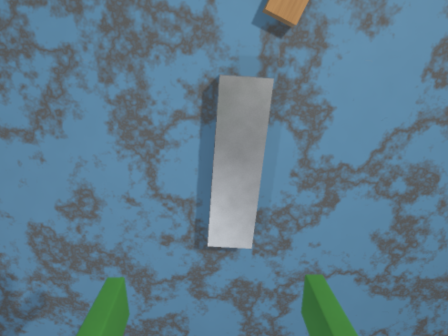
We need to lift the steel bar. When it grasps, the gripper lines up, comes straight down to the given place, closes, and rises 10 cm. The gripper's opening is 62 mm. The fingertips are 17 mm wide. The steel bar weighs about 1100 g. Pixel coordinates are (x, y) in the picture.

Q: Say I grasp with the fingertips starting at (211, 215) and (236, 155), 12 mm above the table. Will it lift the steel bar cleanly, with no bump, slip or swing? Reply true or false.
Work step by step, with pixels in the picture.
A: Way in: a finger hits the steel bar at (220, 223).
Answer: false
